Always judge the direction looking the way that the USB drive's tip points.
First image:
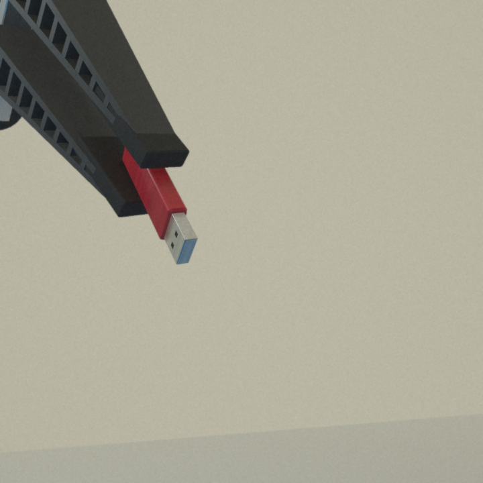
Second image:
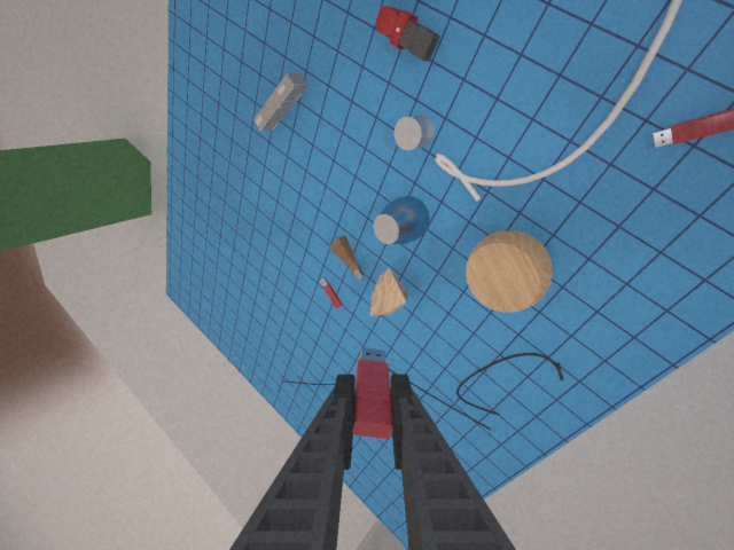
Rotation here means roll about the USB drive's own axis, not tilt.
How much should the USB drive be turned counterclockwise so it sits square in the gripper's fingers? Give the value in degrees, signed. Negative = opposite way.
9.8
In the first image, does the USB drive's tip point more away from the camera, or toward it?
toward
